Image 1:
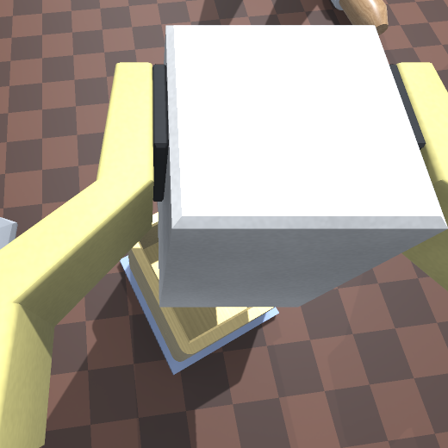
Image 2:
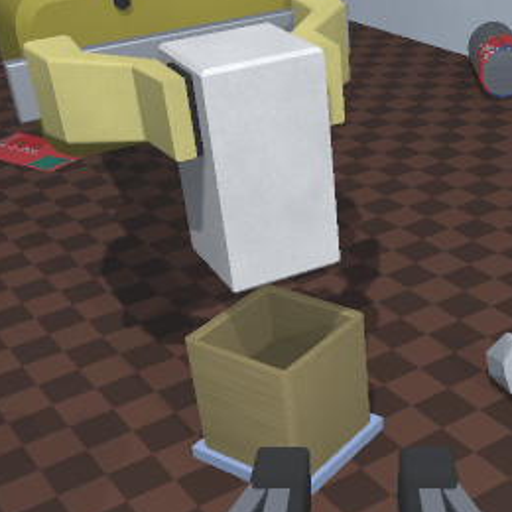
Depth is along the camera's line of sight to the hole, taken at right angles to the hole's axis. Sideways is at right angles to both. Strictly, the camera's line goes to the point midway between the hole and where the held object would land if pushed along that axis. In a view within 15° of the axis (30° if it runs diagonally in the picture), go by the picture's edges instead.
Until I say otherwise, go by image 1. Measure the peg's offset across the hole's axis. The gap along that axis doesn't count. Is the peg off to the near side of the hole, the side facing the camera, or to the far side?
near
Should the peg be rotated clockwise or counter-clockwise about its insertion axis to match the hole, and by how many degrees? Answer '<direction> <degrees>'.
counter-clockwise 27
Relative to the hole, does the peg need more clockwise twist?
No.
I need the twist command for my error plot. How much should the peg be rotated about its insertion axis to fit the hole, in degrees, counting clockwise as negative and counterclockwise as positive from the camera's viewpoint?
27°
